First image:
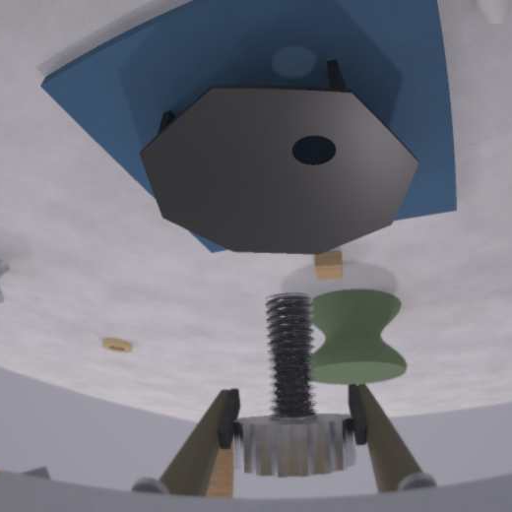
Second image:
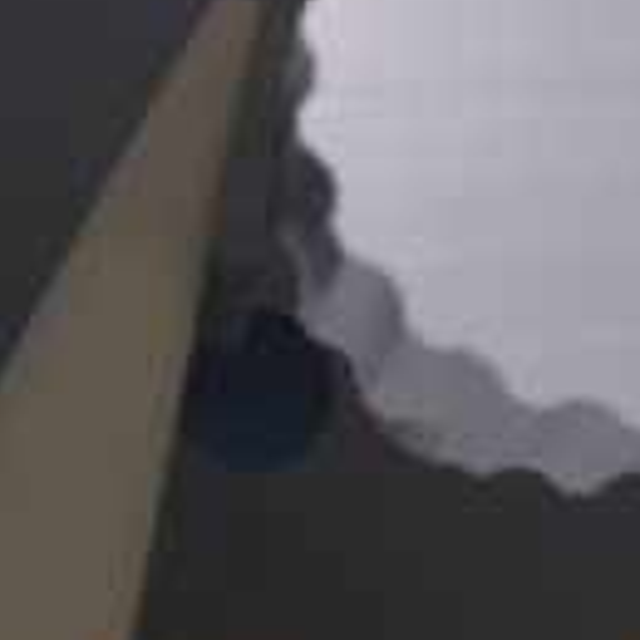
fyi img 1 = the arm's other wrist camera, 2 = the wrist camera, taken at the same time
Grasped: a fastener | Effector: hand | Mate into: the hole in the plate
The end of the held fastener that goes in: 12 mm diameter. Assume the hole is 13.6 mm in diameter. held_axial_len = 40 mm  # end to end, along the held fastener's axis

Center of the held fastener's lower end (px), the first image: (289, 297)
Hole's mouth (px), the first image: (314, 150)
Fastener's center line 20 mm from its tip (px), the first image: (292, 379)
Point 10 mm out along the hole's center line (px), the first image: (315, 176)
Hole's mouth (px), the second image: (251, 388)
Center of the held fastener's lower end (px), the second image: (451, 370)
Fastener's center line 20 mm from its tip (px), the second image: (527, 259)
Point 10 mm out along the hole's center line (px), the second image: (265, 379)
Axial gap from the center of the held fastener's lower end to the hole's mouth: 48.3 mm
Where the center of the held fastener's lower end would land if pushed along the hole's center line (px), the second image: (335, 416)
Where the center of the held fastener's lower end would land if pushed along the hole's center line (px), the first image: (290, 149)
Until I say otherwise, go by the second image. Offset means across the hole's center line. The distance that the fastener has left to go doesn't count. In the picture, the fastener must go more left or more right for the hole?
More left
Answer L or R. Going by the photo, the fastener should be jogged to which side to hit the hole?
L
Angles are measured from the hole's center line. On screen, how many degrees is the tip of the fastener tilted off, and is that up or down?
12°, down
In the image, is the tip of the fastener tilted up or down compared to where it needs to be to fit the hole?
down
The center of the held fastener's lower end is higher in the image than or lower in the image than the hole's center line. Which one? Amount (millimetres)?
2.1 mm lower
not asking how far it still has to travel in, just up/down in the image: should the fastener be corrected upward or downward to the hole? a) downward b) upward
b
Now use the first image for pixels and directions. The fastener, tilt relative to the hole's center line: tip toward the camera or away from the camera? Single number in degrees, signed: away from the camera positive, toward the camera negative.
-12
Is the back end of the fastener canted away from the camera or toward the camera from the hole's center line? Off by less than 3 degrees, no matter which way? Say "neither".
Away
